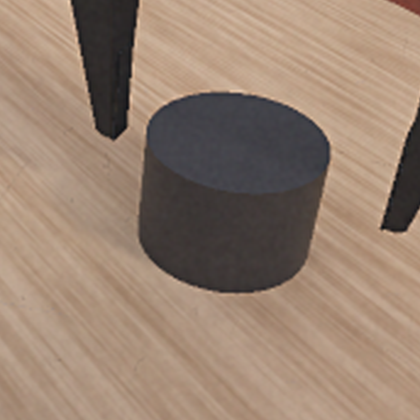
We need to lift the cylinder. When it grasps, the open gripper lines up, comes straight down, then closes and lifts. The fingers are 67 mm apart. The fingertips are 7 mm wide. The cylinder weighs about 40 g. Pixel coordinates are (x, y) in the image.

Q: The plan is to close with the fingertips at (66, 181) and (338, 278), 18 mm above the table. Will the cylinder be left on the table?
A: Yes
